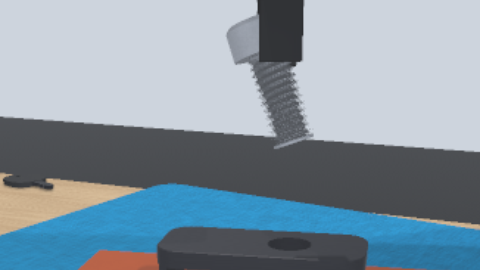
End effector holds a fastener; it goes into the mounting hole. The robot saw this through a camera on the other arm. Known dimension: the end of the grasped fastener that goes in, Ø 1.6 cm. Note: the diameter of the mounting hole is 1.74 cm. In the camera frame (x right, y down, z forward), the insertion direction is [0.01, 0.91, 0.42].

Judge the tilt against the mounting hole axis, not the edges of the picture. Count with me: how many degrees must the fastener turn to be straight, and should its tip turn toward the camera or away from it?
10 degrees, away from the camera.
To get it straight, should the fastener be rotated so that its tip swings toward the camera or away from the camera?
Away from the camera
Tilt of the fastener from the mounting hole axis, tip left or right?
right
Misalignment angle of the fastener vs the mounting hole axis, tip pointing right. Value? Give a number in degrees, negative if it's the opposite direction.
19
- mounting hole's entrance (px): [289, 244]
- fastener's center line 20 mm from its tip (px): [278, 89]
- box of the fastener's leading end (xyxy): [275, 136, 313, 149]
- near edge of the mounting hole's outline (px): [289, 250]
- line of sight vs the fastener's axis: 90 deg
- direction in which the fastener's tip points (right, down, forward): [0.31, 0.93, 0.21]
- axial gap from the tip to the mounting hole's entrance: 39 mm
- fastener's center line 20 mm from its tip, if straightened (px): [296, 86]
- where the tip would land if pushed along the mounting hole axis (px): [290, 243]
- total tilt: 21 deg
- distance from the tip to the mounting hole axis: 0 mm
